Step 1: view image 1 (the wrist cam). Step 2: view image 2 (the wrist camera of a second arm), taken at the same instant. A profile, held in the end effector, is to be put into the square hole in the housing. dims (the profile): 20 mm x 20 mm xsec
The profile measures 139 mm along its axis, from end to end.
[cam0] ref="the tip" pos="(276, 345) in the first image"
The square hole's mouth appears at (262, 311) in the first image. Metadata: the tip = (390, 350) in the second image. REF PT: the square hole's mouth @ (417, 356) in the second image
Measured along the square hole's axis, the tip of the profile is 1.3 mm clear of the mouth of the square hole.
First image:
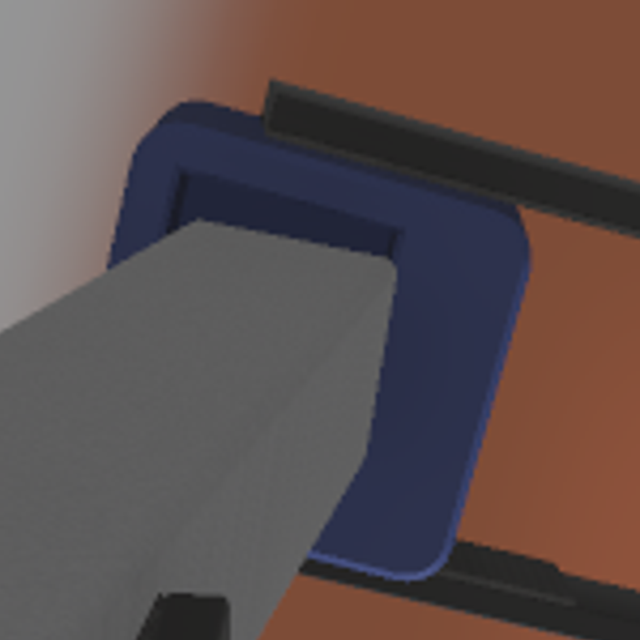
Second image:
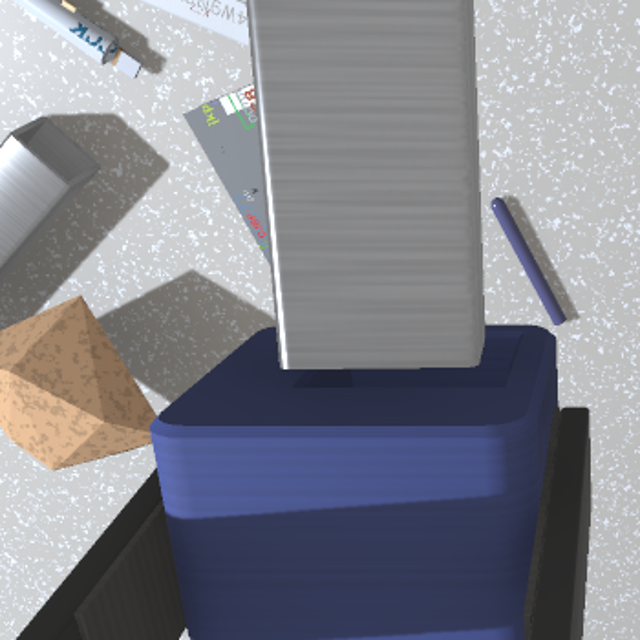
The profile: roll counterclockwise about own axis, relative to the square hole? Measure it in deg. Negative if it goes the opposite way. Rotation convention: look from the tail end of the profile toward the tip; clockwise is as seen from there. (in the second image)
5
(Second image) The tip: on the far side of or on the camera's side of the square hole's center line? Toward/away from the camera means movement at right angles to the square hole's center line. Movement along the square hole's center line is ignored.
camera's side
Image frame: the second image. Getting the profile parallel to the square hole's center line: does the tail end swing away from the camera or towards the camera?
towards
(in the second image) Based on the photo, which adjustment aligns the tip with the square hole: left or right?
right
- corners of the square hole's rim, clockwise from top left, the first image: (179, 172), (398, 234), (342, 444), (129, 387)
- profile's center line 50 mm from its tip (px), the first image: (179, 443)
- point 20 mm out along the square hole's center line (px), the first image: (250, 350)
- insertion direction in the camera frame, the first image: [-0.07, -0.33, 0.94]
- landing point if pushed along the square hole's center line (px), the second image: (391, 361)
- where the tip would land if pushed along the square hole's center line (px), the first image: (276, 342)
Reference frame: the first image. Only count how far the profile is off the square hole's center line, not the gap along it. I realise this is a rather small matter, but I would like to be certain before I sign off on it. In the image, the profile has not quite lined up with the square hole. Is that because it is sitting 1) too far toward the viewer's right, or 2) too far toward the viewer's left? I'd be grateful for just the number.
1
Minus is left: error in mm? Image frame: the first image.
1 mm
